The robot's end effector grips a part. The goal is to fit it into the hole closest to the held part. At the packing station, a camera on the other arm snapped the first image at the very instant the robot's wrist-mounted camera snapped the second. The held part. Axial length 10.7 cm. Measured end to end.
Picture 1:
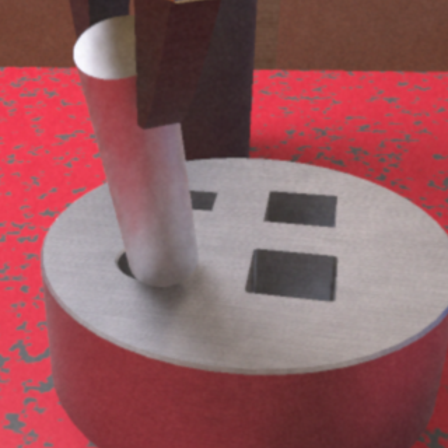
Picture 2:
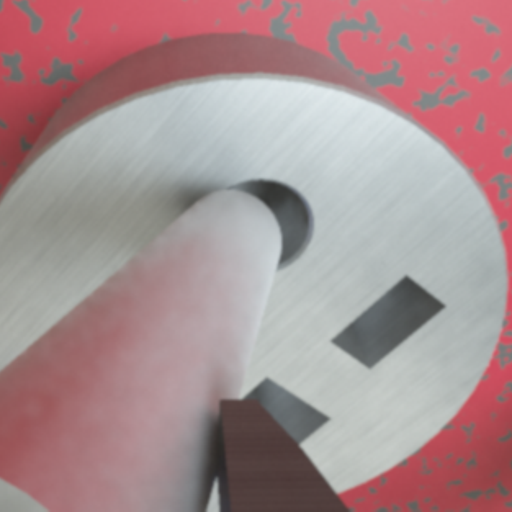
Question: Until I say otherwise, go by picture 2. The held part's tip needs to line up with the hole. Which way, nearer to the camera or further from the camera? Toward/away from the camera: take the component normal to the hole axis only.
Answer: further
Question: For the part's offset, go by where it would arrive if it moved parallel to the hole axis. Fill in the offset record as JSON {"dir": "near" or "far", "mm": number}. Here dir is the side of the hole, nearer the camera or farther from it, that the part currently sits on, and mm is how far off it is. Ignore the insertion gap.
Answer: {"dir": "near", "mm": 2.4}
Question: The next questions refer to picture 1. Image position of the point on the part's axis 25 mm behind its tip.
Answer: [155, 219]
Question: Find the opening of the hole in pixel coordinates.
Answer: [154, 259]
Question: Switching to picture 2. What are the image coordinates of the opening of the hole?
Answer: [258, 228]
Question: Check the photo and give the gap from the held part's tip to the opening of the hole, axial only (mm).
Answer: 5.7
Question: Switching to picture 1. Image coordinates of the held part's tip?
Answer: [163, 257]
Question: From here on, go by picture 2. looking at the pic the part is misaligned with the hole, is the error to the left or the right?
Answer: to the left
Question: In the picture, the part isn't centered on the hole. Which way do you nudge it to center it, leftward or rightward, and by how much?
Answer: Rightward, 8.3 mm
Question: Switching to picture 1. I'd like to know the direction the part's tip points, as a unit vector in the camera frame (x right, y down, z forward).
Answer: [0.19, 0.58, 0.79]
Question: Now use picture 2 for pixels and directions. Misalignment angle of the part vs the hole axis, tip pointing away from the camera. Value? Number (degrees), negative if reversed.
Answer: 20
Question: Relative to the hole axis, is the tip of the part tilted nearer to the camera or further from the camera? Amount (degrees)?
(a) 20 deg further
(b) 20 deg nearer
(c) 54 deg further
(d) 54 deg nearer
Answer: a
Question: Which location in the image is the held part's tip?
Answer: [230, 239]
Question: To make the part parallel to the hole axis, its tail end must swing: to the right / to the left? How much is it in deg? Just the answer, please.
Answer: 12 deg right
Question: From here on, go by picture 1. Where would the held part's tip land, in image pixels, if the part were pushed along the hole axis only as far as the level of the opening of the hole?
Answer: [163, 269]
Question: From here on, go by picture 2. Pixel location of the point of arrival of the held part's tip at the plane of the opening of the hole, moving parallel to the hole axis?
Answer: [228, 227]
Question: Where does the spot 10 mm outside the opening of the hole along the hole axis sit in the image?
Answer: [264, 248]
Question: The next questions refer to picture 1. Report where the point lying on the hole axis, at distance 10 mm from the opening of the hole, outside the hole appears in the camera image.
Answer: [154, 238]
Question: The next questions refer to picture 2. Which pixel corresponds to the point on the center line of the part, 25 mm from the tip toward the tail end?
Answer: [211, 269]
